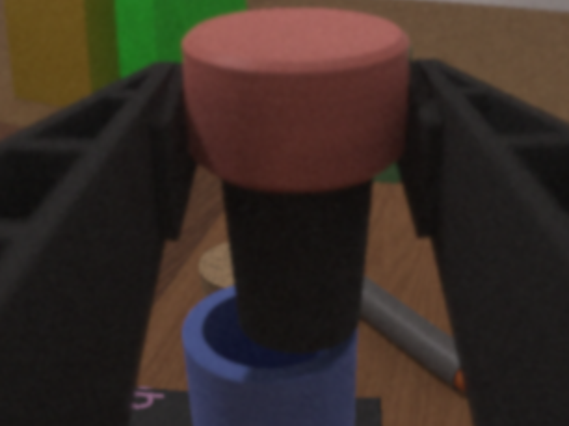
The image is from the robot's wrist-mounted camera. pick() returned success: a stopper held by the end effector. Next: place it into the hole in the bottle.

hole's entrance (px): (269,326)
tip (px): (299,316)
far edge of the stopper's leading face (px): (297,283)
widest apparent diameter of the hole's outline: 136 px
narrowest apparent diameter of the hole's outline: 79 px
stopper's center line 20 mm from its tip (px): (297,200)
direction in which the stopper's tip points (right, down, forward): [0.01, 0.97, 0.25]
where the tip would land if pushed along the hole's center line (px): (299,334)
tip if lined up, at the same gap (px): (269,308)
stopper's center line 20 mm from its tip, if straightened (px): (297,200)
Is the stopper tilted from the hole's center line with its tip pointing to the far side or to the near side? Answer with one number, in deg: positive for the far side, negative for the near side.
0
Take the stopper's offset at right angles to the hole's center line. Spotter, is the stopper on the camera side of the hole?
Yes
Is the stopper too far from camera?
No
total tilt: 0°
